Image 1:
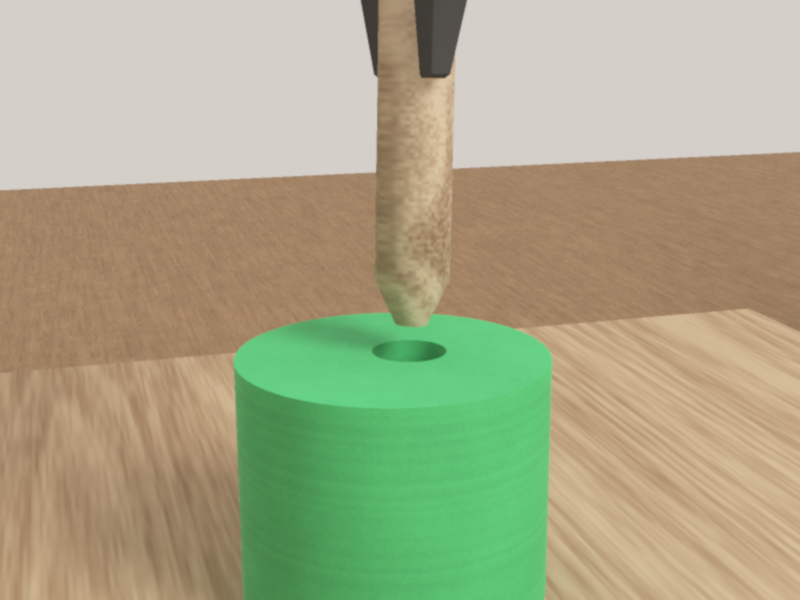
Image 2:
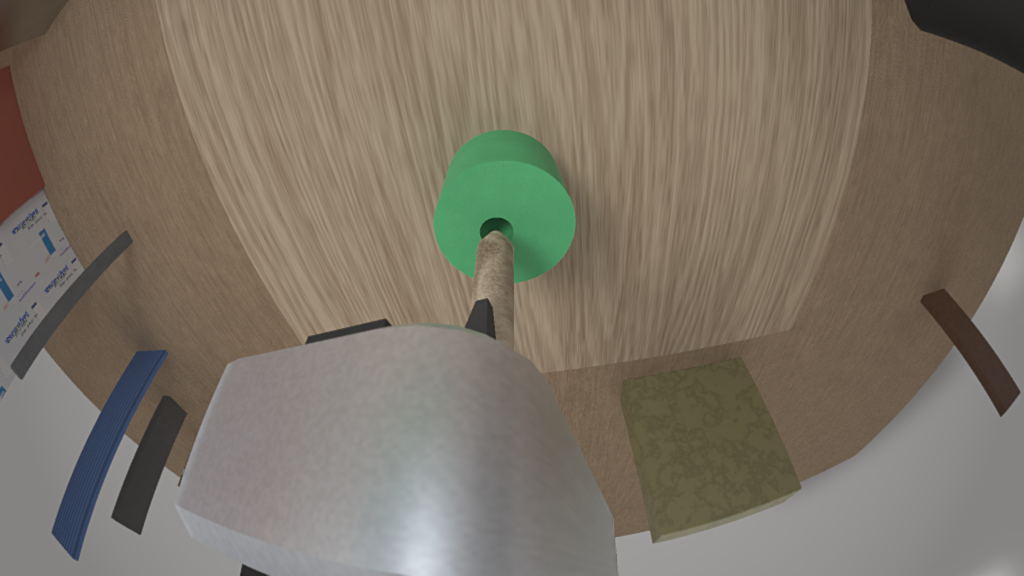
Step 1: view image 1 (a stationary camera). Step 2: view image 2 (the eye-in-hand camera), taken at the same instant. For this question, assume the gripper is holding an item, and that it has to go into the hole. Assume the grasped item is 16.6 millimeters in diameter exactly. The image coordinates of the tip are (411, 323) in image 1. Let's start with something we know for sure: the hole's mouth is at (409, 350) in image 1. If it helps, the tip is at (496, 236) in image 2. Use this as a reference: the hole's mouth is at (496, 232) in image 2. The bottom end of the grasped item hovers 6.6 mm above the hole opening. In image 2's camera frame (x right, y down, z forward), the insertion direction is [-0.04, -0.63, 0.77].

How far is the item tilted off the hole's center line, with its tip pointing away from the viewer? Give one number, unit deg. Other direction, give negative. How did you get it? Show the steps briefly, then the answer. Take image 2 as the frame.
If it were straight, the item would be seen about 31° from end-on
It's seen about 36° from end-on
Its rear end leans 36 - 31 = 5° away from the viewer, so its tip points toward the viewer
Final answer: -5

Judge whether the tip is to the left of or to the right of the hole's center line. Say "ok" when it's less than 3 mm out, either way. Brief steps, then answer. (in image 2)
Tip at (496, 236), hole at (496, 232)
Gap along the axis ≈ 6.6 mm
Pushed straight in, it lands at (496, 229)
Its miss has a component of 0.5 px to the left
Scale that way ≈ 2.03 px/mm
Offset = 0.5 / 2.03 = 0.2 mm
Final answer: ok

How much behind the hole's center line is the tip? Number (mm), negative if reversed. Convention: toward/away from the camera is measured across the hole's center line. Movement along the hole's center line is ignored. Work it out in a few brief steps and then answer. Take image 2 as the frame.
Image 2: tip at (496, 236), hole at (496, 232)
Image 1: tip at (411, 323), hole at (409, 350)
Let g be the gap along the axis, d the offset away from image 2's camera, and s the offset to the right in image 2
s ≈ -0.2 mm
In image 2 it looks 2.2 mm out along the axis: 0.51 g + 0.86 d = 2.2
In image 1 it looks 5.9 mm out along the axis: 0.96 g + 0.29 d - 0.04 s = 5.9
Solving: g = 6.5 mm, d = -1.3 mm
Final answer: -1.3

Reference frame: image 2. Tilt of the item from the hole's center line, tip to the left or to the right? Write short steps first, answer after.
Tip at (496, 236)
30 mm back along its center line: (493, 279)
If it were straight, that would be at (496, 274)
The difference has a component of 2.5 px to the left
At about 2.42 px/mm, that's 2.5 / 2.42 = 1.0 mm
Its rear end leans asin(1.0 / 30) = 2° that way, so its tip points to the right
Final answer: right
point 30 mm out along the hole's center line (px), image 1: (409, 219)
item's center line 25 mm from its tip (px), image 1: (413, 211)
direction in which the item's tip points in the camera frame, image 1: [-0.02, 0.99, 0.17]
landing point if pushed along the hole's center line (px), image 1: (411, 352)

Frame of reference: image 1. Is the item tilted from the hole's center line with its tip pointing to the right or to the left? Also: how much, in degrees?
left, 1 degree
